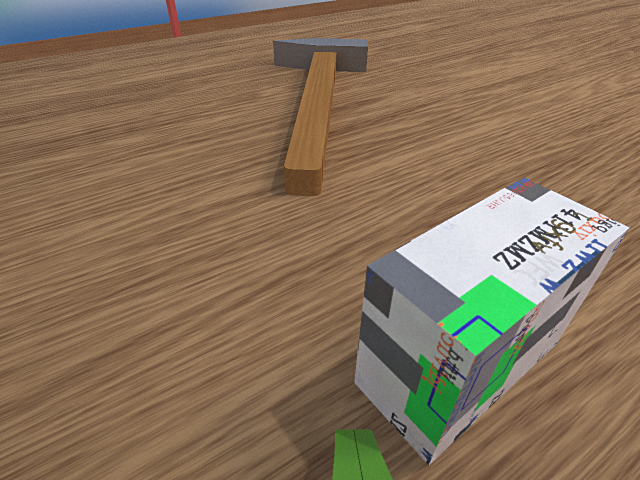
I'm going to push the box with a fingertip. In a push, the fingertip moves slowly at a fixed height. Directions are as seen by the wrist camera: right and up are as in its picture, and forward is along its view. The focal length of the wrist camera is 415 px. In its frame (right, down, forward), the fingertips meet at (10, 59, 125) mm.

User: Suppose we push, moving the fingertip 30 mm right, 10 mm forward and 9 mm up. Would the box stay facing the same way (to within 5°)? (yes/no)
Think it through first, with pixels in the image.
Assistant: The push goes from (353, 436) to (443, 394).
In the image, it goes mostly right.
The center of mass is at (479, 312). Projected to the push's height, it's at (466, 344).
The push's line passes below the center of mass.
Pushing right, below the center of mass, turns it counterclockwise.
Answer: no
